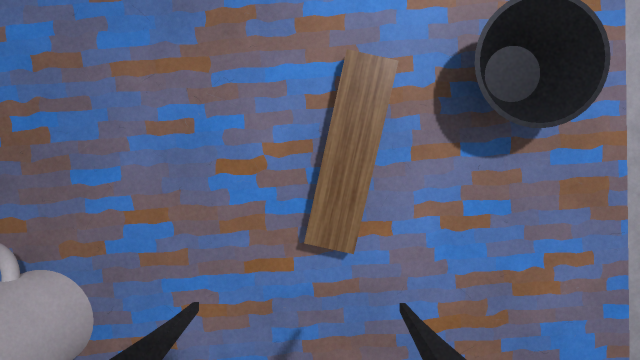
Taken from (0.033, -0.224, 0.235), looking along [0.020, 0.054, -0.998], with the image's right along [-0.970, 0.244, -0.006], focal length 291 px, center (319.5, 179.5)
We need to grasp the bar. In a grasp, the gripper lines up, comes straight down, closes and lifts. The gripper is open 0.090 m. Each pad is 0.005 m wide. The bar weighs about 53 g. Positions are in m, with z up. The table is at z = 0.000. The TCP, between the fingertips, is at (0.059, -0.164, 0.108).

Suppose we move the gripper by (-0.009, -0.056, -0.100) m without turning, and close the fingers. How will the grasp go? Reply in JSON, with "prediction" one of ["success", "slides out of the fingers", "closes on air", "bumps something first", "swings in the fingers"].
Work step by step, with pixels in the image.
Open fingertips: (244, 173) and (359, 173)
Their height above the table: 0.008 m
Way in: a finger hits the bar at (363, 171).
Answer: {"prediction": "bumps something first"}

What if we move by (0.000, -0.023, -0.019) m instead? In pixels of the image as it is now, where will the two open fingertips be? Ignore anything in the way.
(202, 245) and (379, 246)

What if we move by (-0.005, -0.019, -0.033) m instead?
(224, 242) and (385, 243)

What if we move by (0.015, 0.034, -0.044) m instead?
(220, 329) and (368, 330)

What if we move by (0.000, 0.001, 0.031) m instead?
(162, 352) and (424, 353)
